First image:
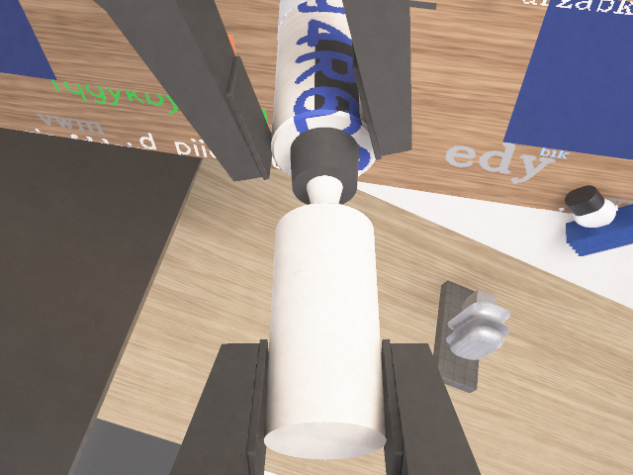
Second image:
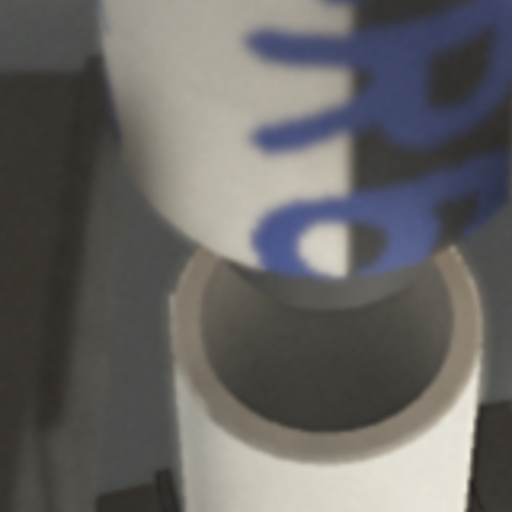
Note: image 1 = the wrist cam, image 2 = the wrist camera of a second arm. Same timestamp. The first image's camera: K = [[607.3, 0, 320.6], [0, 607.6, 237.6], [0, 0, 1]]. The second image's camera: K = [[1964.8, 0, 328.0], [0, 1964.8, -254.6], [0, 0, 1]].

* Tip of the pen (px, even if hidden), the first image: (324, 213)
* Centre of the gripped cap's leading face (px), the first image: (324, 232)
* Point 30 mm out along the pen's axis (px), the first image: (324, 378)
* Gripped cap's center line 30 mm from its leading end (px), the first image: (324, 405)
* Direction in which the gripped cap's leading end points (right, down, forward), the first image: [0.00, -0.81, 0.58]
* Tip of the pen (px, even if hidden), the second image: (326, 272)
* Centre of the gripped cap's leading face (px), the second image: (326, 315)
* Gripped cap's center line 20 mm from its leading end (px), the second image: (325, 500)
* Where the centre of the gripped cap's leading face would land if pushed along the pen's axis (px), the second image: (326, 272)
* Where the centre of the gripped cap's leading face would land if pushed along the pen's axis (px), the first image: (324, 213)
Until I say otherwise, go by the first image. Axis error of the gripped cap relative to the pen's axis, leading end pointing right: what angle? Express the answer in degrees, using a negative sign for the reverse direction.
0
